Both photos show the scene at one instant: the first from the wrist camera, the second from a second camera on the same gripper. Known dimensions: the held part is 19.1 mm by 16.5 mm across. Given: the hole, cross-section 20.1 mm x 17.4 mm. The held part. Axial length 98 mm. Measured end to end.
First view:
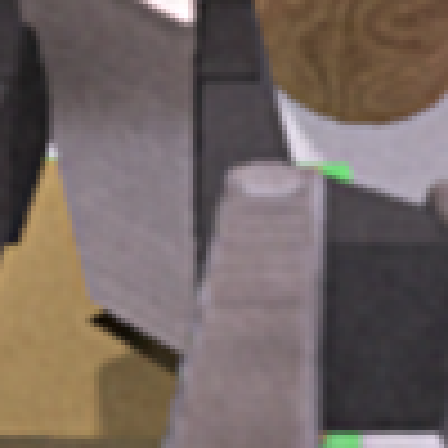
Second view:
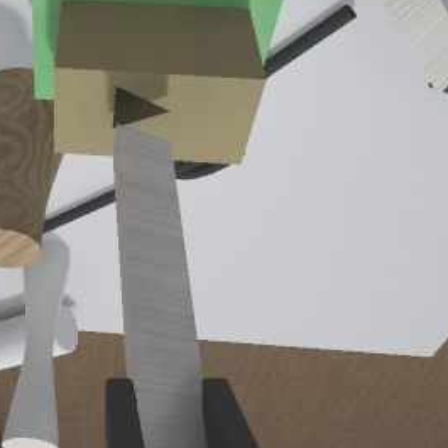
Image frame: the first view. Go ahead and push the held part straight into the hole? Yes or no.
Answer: No. Tilt the held part's back end 4.1° right and 7.0° down in the image, pivoting on its tip. Shift the held part 1.0 mm down in the image. Then push it straight in.
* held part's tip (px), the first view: (165, 299)
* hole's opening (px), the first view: (162, 321)
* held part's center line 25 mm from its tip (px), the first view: (159, 234)
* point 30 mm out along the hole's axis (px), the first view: (170, 277)
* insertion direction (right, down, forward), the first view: [-0.07, 0.45, 0.89]
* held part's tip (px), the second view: (133, 141)
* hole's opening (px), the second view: (133, 109)
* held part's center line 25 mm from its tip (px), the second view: (140, 224)
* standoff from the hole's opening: 11.3 mm
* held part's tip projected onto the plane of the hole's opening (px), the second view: (132, 111)
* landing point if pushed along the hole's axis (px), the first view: (163, 314)
